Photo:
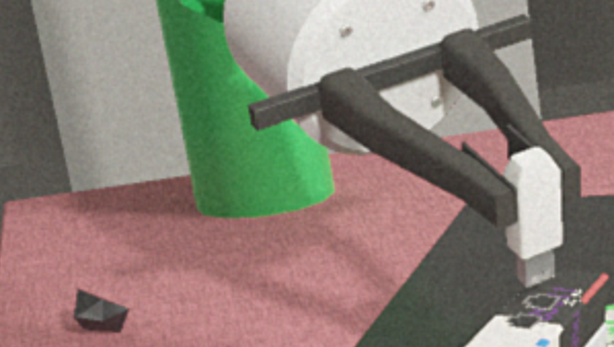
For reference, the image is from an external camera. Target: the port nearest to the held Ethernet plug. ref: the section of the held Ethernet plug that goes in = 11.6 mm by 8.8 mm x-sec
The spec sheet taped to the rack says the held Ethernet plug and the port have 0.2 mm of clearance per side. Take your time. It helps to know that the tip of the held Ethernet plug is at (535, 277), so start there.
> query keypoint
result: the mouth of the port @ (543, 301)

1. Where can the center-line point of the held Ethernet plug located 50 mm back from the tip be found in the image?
(531, 162)
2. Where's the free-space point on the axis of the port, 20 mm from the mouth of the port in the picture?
(545, 249)
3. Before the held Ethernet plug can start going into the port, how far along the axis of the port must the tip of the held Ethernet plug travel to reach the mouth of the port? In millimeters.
9 mm
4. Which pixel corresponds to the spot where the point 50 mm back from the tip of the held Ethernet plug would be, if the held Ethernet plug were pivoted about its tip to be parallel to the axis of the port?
(541, 143)
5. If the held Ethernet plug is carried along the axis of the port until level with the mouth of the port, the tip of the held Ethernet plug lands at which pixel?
(534, 302)
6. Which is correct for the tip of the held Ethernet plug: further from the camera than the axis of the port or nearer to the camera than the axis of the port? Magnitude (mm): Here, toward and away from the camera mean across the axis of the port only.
0 mm
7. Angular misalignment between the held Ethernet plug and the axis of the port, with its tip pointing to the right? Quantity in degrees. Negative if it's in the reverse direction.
4
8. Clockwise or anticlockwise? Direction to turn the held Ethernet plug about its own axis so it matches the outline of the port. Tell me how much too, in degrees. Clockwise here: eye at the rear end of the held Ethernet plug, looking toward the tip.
Hard to tell from this view: probably between 27° anticlockwise and 57° anticlockwise. A closer look or another angle would help.
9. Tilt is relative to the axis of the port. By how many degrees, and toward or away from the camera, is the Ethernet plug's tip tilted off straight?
18 degrees, away from the camera.
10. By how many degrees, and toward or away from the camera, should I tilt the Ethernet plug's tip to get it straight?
18 degrees, toward the camera.
